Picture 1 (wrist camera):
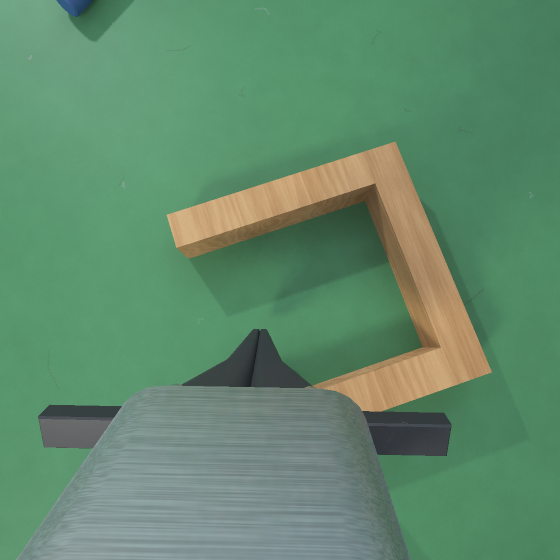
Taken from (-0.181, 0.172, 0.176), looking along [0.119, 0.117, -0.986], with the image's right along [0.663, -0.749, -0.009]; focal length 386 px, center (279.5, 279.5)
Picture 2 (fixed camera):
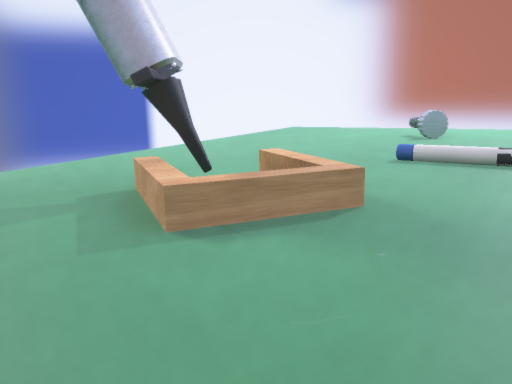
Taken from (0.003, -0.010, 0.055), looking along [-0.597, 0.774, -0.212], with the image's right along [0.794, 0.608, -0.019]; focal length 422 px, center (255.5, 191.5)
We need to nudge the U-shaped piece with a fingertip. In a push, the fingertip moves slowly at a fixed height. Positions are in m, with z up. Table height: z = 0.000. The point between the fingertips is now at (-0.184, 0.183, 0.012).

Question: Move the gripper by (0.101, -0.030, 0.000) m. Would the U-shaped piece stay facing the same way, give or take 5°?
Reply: Yes.

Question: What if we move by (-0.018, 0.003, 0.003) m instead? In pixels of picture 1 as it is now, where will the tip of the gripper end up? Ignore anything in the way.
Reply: (226, 361)

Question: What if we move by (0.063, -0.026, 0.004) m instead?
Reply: (404, 261)
